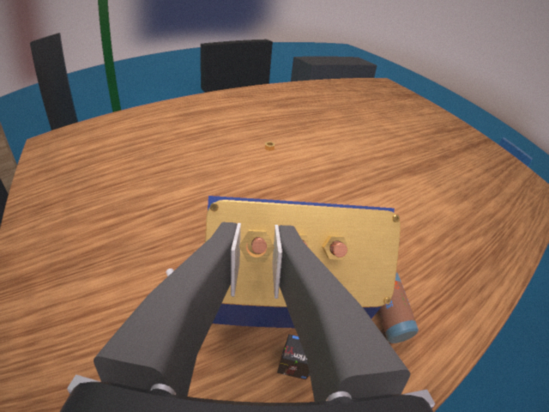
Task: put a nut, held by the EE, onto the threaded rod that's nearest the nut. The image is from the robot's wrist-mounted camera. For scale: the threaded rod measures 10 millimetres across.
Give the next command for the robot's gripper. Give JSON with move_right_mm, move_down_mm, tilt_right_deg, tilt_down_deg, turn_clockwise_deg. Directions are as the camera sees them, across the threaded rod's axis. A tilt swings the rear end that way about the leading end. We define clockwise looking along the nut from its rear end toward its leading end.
{"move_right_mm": 1.3, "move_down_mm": 5.1, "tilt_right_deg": 1, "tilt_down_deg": 1, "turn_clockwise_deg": 0}
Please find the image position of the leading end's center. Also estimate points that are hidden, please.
[257, 244]
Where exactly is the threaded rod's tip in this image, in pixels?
[259, 246]
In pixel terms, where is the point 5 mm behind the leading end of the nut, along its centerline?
[256, 246]
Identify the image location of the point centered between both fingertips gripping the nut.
[256, 244]
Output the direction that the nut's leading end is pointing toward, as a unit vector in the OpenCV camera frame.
[-0.03, 0.01, 1.00]
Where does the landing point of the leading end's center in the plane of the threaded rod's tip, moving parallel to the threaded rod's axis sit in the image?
[257, 238]
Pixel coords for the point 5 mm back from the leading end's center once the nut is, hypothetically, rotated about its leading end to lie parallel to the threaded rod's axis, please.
[257, 246]
